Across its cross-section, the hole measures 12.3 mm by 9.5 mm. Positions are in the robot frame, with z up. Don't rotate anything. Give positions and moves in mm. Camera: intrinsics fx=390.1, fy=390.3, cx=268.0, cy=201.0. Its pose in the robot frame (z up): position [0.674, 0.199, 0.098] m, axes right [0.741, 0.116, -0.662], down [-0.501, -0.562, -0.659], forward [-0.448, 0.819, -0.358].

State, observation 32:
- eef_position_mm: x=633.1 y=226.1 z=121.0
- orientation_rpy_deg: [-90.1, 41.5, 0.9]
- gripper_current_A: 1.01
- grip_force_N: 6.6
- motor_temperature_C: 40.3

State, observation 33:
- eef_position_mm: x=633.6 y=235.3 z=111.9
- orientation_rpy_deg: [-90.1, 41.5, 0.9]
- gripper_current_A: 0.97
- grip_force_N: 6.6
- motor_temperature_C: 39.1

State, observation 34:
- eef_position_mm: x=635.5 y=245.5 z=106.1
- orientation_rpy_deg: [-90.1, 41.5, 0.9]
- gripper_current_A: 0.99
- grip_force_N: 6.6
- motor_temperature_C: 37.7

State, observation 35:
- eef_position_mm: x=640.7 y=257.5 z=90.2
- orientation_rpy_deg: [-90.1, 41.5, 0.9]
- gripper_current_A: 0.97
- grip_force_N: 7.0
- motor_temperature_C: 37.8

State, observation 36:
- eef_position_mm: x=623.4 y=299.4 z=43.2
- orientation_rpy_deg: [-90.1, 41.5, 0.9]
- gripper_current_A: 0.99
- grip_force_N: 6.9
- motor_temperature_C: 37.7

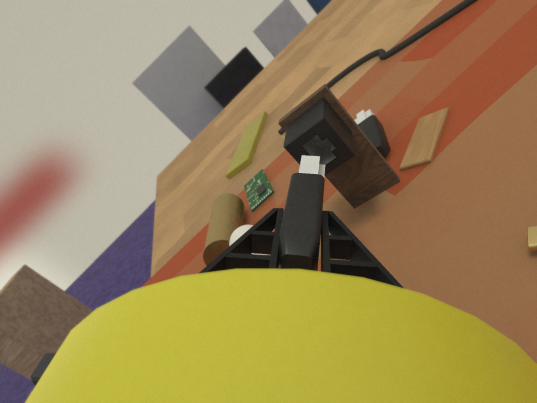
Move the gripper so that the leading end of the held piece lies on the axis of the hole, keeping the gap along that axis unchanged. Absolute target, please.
x=627.7 y=299.4 z=43.3
